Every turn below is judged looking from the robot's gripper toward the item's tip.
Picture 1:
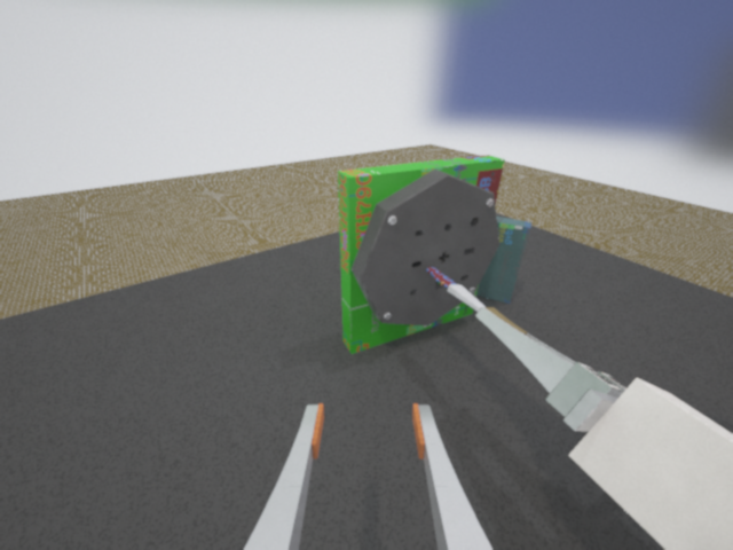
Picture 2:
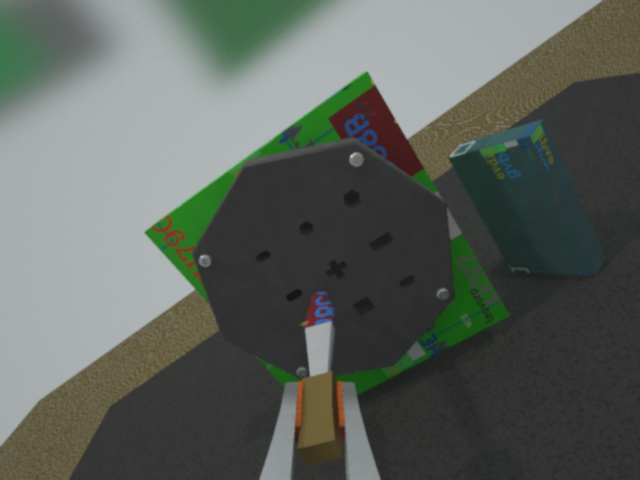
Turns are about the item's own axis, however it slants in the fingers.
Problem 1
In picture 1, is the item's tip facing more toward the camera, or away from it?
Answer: Away

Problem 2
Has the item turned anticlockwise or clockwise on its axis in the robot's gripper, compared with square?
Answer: Anticlockwise
